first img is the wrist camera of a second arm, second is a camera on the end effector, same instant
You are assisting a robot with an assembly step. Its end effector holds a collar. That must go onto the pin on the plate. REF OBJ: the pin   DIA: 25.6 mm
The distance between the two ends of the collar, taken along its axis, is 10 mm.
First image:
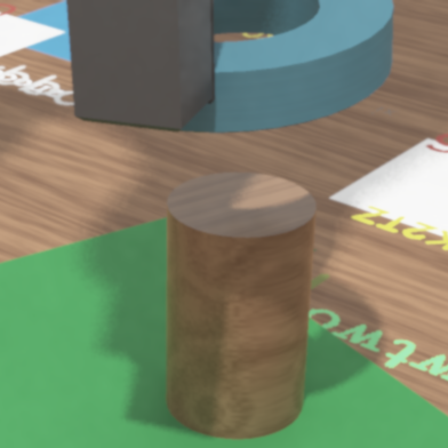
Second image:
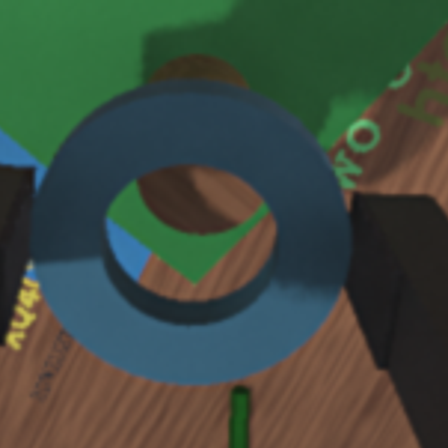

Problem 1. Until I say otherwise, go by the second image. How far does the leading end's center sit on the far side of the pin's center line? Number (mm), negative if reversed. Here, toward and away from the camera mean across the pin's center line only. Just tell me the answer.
-1.8
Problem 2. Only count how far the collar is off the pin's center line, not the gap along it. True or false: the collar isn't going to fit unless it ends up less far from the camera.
False
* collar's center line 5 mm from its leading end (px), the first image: (231, 35)
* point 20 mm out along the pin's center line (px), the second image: (208, 219)
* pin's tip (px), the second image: (203, 175)
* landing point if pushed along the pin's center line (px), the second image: (187, 167)
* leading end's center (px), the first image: (232, 65)
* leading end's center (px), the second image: (191, 225)
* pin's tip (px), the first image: (241, 203)
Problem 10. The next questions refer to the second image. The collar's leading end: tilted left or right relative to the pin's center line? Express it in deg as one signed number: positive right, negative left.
3
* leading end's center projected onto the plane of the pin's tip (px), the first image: (228, 209)
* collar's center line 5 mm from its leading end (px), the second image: (190, 237)
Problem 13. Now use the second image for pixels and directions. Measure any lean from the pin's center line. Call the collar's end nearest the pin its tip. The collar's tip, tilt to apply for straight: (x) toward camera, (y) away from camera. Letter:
x
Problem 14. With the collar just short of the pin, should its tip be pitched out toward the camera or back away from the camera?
Out toward the camera
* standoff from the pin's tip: 25.6 mm
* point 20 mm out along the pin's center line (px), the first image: (245, 92)
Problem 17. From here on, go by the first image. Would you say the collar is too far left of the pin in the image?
Yes
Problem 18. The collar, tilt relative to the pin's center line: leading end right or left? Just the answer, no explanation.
right
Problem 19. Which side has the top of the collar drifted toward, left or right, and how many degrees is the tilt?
Left, 4°
